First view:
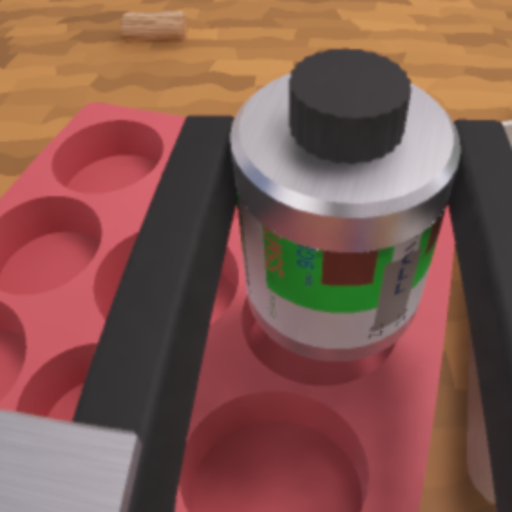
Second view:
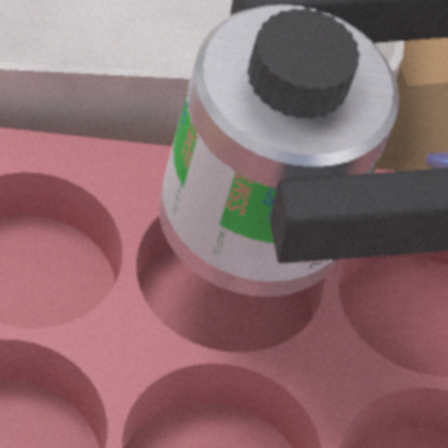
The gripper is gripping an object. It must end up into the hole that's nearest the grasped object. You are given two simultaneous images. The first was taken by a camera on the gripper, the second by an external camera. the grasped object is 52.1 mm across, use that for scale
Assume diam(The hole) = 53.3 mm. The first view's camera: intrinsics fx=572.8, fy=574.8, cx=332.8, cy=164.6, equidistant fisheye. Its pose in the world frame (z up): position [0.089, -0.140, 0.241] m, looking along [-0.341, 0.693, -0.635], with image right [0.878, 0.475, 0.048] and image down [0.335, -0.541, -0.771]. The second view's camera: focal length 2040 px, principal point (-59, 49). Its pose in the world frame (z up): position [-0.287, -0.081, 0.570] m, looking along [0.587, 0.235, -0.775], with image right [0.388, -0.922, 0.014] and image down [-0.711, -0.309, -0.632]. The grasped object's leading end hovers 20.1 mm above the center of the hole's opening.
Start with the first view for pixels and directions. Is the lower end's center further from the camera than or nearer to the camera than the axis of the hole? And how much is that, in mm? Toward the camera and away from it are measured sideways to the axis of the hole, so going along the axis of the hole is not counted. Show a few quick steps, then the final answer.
The first view: lower end at (333, 288), hole at (321, 316)
The second view: lower end at (251, 220), hole at (230, 270)
Let g be the gap along the axis, d the offset away from the first view's camera, and s the offset to the right in the first view
s ≈ 3.3 mm
In the first view it looks 8.5 mm out along the axis: 0.58 g + 0.81 d - 0.01 s = 8.5
In the second view it looks 14.9 mm out along the axis: 0.56 g - 0.26 d + 0.79 s = 14.9
Solving: g = 20.1 mm, d = -3.9 mm
Final answer: nearer, 3.9 mm

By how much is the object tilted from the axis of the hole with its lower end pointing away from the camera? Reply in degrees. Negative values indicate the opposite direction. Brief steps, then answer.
Lower end at (333, 288)
50 mm back along its center line: (343, 167)
If it were straight, that would be at (343, 159)
The difference has a component of 7.5 px nearer to the camera
At about 2.64 px/mm, that's 7.5 / 2.64 = 2.8 mm
Its upper end leans asin(2.8 / 50) = 3° that way, so its lower end points further from the camera
Final answer: +3
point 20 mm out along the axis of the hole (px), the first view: (323, 278)
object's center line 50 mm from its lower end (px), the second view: (287, 109)
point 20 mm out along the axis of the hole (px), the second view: (238, 231)
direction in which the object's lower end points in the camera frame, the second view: [-0.07, 0.63, 0.77]
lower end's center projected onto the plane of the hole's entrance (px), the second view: (241, 260)
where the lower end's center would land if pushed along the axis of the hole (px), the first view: (330, 326)
